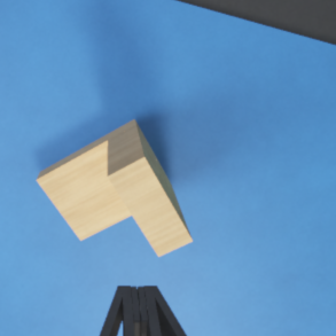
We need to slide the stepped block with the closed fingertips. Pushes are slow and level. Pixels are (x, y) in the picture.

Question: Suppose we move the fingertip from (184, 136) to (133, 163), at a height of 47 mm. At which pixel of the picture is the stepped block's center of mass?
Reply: (125, 184)

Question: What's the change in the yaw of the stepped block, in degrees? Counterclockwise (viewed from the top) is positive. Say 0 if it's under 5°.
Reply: 27
